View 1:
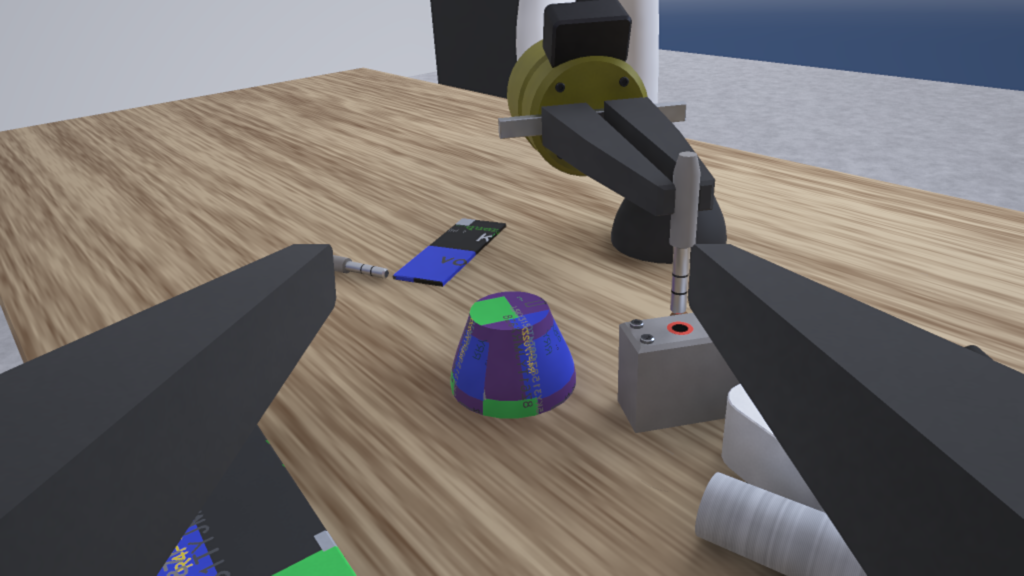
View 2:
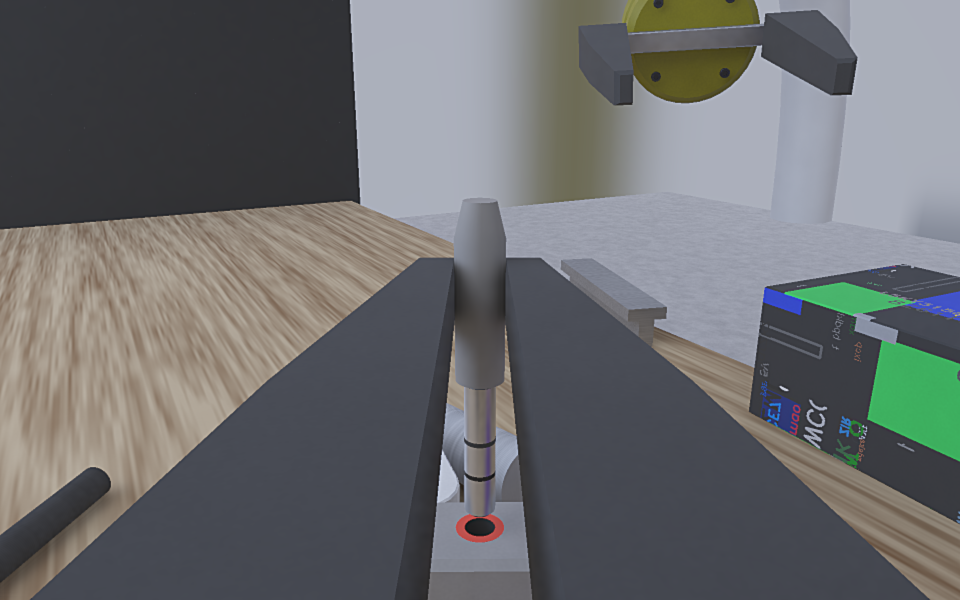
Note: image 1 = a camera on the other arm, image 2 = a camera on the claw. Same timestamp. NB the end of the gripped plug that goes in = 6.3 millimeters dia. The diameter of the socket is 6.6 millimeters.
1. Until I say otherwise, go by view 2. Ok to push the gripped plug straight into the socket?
No. Move the gripped plug 3 mm away from the camera. Then push it straight in.

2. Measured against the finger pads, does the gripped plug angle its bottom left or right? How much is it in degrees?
0 degrees
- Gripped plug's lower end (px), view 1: (677, 311)
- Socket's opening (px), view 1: (680, 328)
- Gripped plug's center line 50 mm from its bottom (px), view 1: (685, 193)
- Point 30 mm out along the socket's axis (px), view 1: (684, 260)
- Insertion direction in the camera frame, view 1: [0.05, 0.89, 0.46]
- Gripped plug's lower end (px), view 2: (479, 511)
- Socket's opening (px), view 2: (479, 527)
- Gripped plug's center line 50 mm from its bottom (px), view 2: (479, 280)
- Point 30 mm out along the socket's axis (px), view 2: (479, 400)
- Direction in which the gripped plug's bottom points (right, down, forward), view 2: [0.00, 0.95, 0.30]
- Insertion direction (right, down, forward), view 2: [0.00, 0.95, 0.30]
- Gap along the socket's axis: 6 mm
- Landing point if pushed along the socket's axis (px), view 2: (479, 536)
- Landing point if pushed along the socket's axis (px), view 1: (677, 324)

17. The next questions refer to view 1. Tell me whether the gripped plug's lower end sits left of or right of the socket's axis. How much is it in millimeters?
Left, 1 mm

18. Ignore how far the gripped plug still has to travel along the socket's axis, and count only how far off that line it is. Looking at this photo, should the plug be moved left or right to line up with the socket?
It should be moved right.
